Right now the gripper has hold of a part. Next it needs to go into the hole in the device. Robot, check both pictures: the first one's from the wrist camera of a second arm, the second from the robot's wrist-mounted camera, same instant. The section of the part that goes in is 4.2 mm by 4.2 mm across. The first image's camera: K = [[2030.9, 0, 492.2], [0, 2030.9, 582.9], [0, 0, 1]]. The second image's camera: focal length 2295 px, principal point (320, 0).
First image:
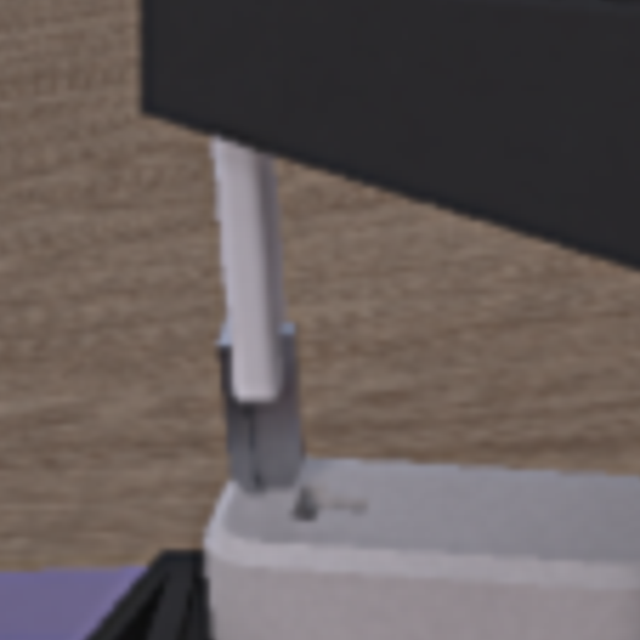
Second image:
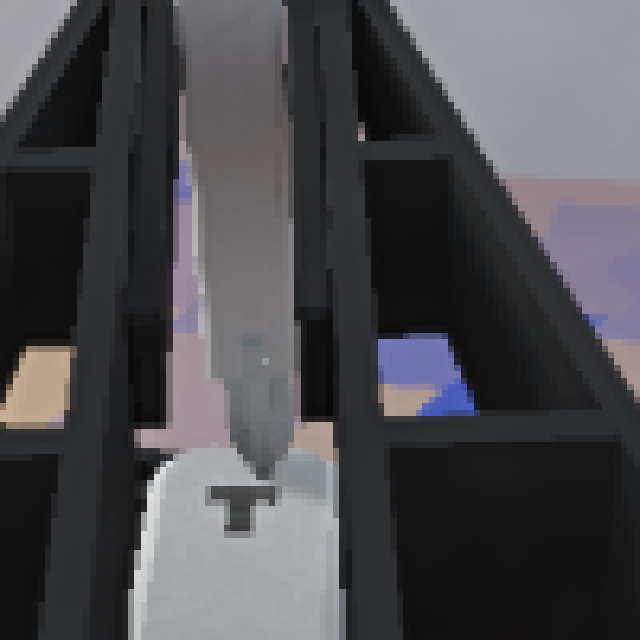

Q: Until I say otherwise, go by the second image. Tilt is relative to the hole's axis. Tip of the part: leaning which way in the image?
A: Right
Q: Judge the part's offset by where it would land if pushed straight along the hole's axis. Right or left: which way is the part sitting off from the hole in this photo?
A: right
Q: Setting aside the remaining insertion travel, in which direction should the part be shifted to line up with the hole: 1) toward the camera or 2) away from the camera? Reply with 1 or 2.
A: 1
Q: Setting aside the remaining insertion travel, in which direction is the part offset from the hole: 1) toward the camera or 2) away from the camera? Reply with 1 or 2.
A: 2
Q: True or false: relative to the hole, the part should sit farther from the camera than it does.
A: False
